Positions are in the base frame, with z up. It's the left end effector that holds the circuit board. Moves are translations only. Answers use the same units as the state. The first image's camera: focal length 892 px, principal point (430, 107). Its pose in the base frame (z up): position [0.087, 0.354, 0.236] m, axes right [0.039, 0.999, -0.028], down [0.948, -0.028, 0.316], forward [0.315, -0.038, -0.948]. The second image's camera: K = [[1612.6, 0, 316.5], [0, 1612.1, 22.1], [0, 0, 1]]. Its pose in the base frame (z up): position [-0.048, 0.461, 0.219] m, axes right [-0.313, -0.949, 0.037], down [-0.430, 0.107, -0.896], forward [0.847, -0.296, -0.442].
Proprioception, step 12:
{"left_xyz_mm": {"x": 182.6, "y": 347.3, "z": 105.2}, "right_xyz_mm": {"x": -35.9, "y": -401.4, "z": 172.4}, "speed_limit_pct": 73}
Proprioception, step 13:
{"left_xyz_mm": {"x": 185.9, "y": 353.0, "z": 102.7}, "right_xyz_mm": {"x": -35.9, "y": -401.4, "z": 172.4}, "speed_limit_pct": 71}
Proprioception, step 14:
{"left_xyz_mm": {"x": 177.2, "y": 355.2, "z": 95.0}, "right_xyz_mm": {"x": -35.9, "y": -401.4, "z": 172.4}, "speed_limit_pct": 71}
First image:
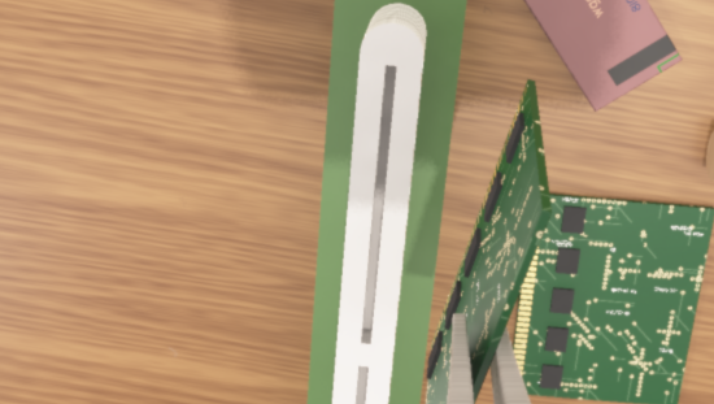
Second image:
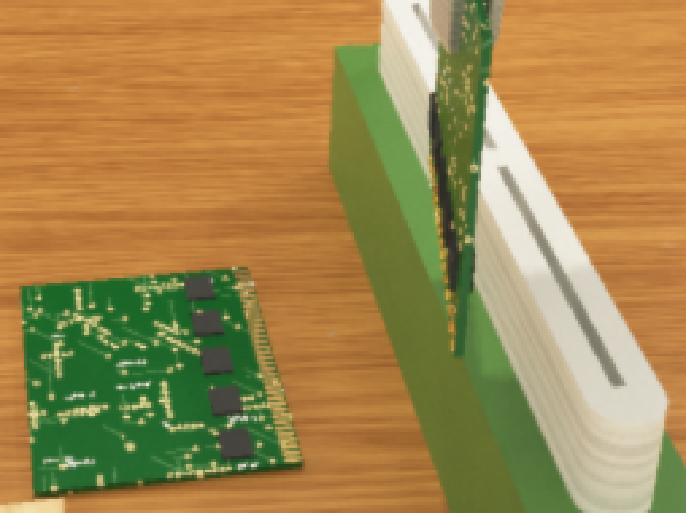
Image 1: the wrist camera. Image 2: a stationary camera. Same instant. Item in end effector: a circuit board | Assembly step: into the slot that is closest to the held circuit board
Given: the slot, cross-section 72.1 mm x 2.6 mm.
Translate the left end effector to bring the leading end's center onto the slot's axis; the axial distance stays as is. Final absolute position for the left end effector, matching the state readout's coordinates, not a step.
{"x": 178.7, "y": 331.4, "z": 95.0}

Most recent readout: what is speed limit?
71%
